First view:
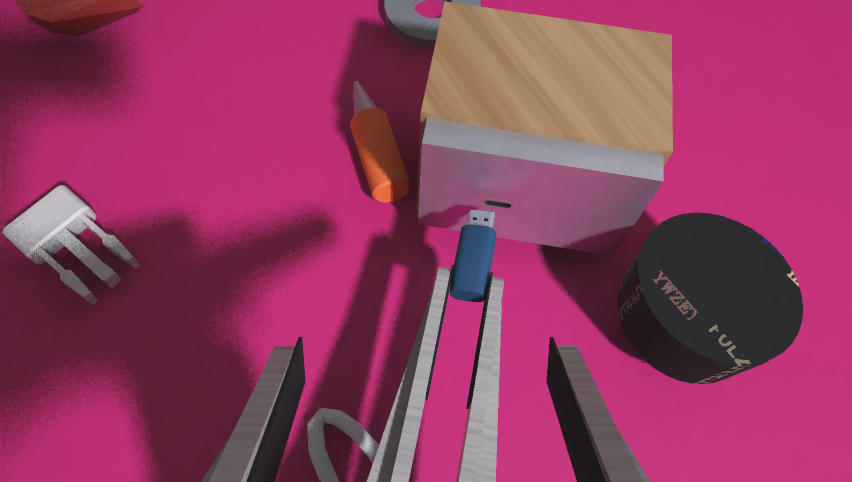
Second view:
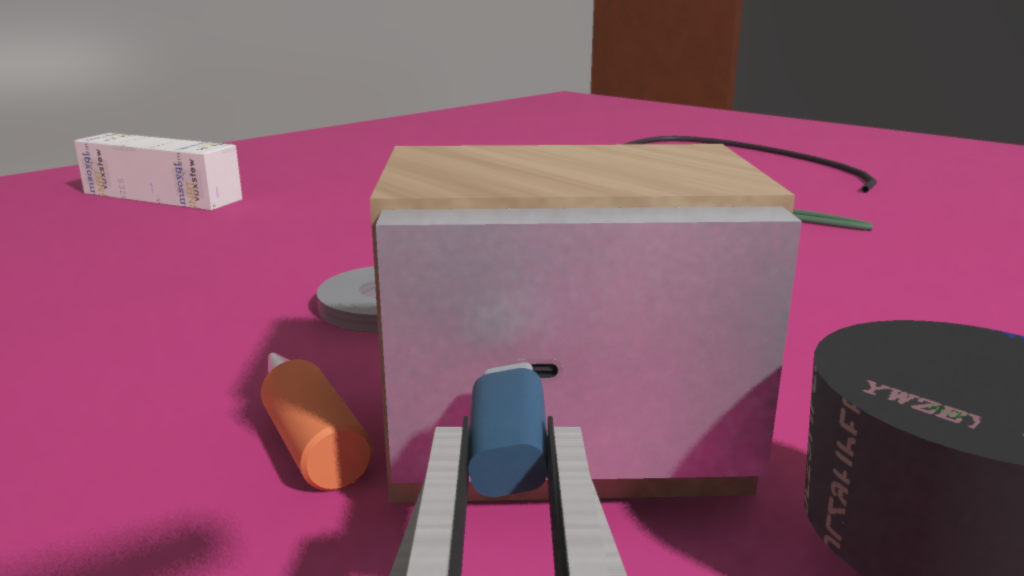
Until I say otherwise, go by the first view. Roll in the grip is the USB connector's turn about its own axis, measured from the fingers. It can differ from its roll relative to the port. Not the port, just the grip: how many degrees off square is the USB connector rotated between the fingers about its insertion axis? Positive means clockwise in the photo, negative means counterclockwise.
-11°
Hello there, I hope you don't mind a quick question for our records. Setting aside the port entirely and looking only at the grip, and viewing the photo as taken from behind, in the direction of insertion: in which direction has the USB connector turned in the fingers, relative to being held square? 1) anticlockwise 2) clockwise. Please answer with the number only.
1
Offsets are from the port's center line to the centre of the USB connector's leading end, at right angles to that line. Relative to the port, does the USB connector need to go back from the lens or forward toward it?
Back from the lens, 3.1 mm.
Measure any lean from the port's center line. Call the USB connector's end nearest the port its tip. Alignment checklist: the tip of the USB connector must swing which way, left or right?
left
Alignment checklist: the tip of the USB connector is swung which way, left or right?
right
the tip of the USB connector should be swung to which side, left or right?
left
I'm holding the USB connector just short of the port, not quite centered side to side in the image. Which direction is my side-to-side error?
Leftward.
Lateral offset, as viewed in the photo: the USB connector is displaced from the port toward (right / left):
Left
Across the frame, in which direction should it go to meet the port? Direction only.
right
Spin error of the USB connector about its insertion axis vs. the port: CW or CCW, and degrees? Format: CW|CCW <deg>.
CCW 11
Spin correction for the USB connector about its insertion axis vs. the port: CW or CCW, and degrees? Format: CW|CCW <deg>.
CW 11
